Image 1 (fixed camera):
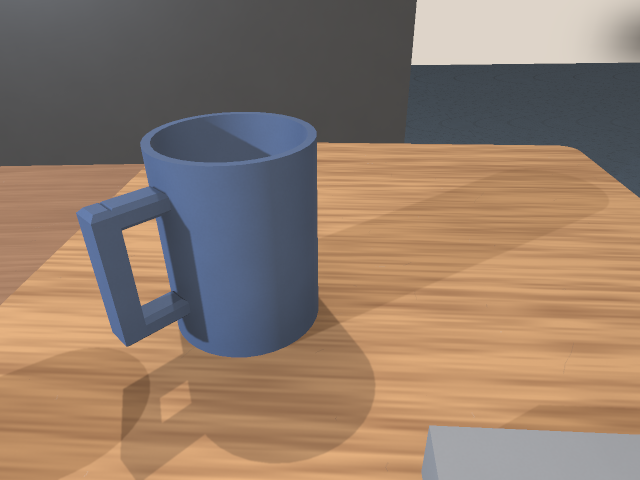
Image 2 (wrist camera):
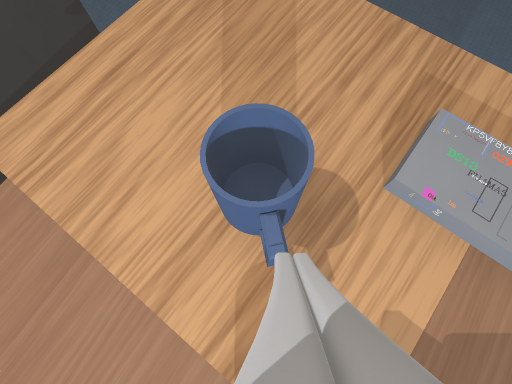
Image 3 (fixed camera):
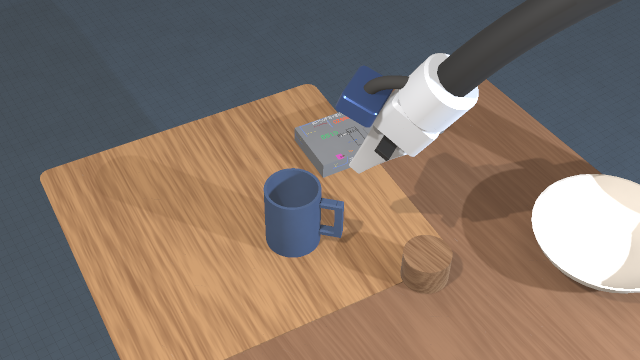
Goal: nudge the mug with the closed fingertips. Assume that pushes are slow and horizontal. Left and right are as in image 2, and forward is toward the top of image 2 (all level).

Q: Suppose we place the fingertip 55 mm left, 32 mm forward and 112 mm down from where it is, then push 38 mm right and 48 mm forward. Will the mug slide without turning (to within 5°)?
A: No
